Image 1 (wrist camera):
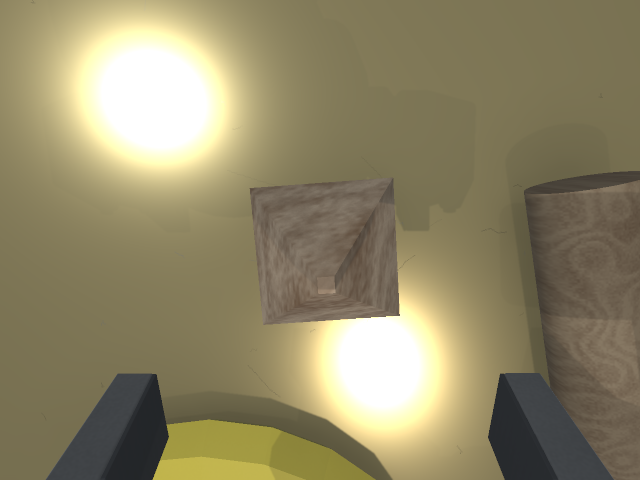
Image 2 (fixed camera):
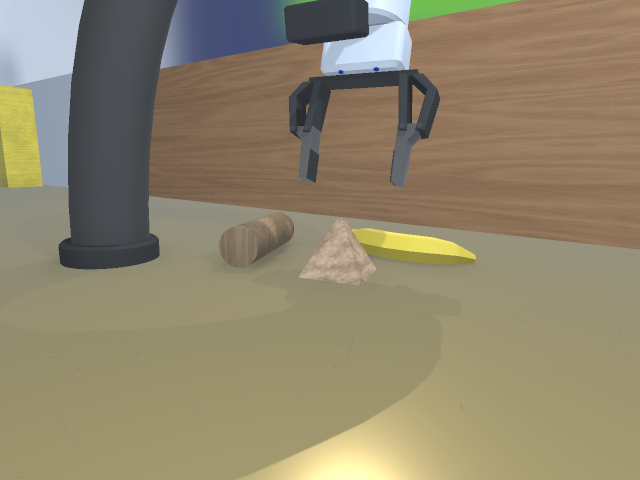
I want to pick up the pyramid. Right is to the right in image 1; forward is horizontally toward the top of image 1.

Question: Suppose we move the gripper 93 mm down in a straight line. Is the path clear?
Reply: No
